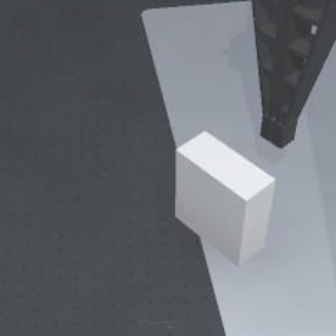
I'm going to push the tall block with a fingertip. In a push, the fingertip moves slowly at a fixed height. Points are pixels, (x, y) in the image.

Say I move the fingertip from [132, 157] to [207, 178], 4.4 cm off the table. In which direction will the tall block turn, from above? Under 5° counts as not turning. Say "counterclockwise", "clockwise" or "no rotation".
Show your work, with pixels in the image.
In the image, it goes mostly right.
The center of mass is at [221, 199]. Projected to the push's height, it's at [223, 183].
The push's line passes through the center of mass.
Pushing right, through the center of mass, slides it with almost no turn.
Answer: no rotation
